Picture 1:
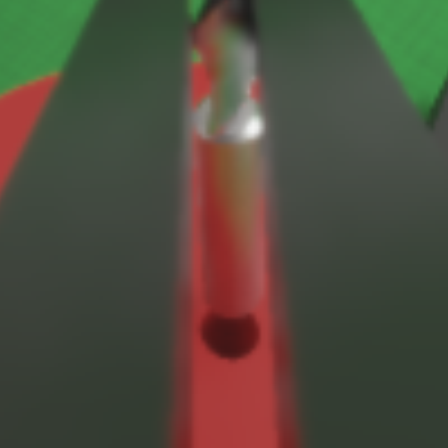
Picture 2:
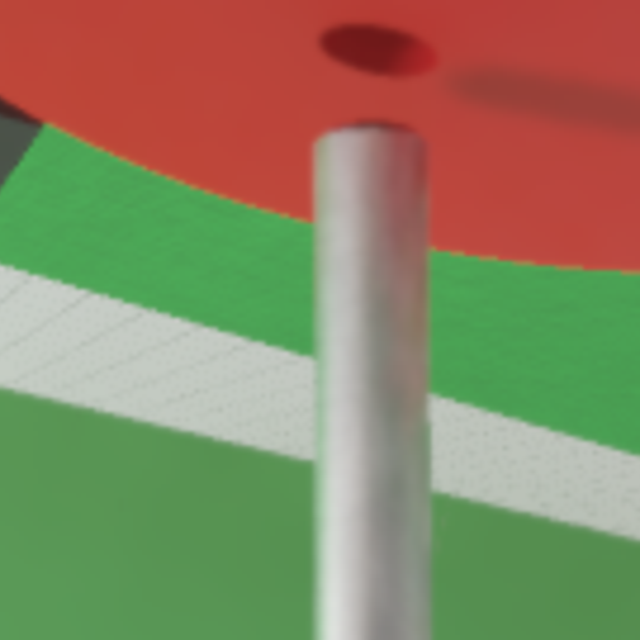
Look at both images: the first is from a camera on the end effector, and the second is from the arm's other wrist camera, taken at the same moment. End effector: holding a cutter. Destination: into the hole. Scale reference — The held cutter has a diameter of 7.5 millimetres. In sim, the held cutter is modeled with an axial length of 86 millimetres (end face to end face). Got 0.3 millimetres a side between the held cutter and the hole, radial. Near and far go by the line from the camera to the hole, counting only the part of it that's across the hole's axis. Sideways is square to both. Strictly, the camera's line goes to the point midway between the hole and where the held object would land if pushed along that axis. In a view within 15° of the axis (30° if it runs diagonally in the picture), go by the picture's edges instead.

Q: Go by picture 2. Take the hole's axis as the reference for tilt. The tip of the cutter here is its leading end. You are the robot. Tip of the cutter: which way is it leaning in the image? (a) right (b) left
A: b

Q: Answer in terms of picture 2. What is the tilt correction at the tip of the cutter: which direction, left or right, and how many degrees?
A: Right, 10°

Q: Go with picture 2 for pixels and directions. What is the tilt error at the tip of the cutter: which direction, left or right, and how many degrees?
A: Left, 10°

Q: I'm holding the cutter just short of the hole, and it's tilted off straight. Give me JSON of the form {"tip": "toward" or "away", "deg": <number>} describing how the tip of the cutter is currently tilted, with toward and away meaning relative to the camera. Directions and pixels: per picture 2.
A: {"tip": "toward", "deg": 5}

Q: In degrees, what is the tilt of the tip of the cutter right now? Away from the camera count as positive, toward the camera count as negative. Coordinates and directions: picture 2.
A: -5°

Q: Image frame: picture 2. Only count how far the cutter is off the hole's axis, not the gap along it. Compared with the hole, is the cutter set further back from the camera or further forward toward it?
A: Further back
